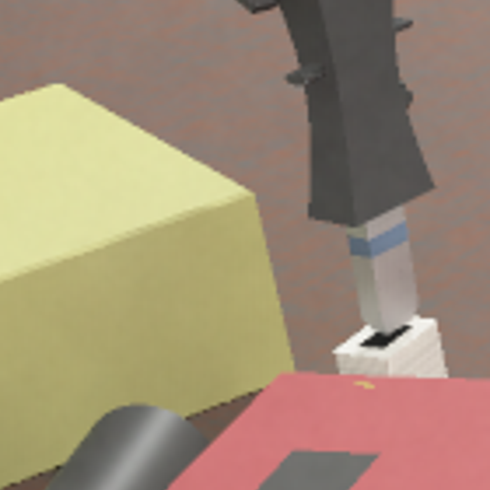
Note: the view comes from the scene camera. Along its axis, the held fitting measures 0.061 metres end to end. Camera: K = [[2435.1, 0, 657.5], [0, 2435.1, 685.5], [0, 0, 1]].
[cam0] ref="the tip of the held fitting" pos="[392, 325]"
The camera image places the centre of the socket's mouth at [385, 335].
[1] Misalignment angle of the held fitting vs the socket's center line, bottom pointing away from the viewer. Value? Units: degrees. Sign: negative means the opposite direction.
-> -1

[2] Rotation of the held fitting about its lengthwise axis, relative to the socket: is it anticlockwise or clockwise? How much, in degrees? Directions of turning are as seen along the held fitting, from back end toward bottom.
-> Can't tell exactly from this view: somewhere between 21° clockwise and 10° anticlockwise. A closer look or another angle would help.

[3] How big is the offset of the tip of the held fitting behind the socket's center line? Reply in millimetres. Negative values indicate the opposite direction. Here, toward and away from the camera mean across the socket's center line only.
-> 1

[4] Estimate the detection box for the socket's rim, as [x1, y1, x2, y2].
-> [356, 322, 414, 349]

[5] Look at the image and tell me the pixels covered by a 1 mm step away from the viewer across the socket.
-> 3.3

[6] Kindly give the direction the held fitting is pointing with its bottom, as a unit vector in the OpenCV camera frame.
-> [0.10, 0.85, 0.52]

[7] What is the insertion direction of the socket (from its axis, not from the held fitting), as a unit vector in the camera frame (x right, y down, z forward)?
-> [0.13, 0.83, 0.54]

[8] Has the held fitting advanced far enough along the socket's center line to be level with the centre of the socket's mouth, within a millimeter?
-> Yes

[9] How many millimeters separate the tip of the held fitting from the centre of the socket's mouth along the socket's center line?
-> 0 mm

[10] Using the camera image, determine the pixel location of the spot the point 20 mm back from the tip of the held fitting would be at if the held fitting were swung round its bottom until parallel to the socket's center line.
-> [361, 171]

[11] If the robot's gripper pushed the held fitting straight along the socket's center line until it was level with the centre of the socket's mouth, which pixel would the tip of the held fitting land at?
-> [393, 329]
